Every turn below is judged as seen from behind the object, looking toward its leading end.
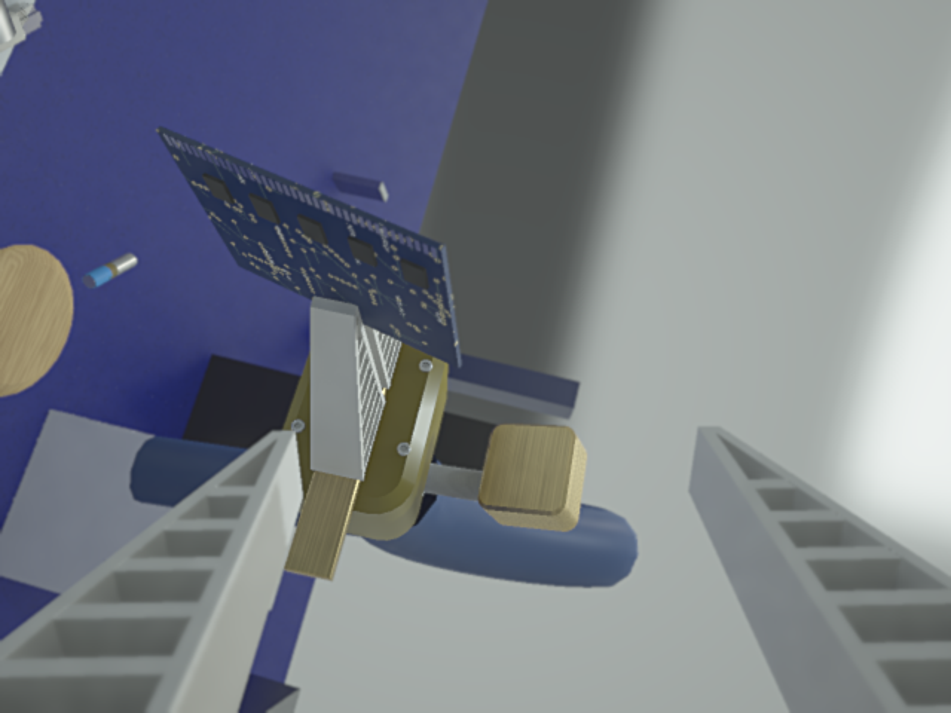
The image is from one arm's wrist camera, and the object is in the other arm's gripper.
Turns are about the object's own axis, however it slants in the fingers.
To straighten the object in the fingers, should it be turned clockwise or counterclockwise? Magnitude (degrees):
16° clockwise
